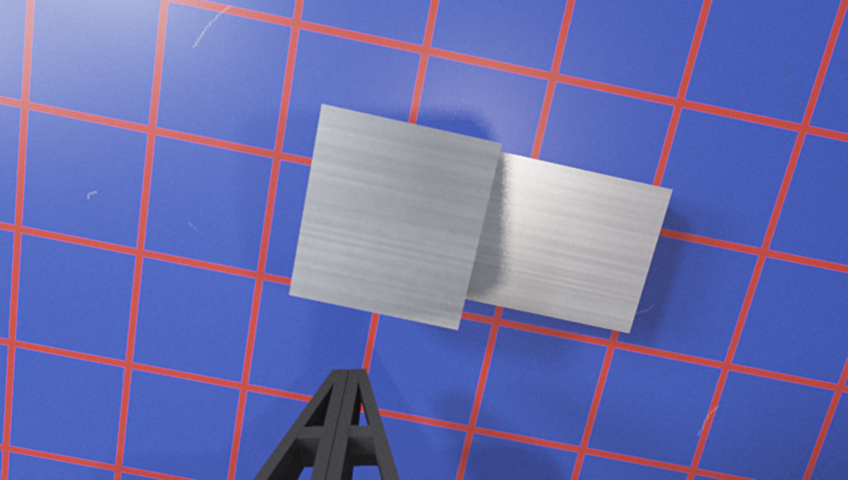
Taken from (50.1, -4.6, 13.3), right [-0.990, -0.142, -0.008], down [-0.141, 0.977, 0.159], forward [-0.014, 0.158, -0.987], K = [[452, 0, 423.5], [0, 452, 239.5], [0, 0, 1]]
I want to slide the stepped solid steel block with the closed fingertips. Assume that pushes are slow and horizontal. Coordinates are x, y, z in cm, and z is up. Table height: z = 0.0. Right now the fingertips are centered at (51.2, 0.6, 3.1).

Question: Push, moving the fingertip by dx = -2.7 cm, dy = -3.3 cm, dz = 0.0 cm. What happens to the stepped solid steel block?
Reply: It slides, and turns counterclockwise by about 20° (seen from above).

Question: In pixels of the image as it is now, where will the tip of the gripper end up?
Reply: (485, 262)

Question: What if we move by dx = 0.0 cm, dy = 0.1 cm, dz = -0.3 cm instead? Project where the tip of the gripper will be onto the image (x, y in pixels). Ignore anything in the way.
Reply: (352, 378)
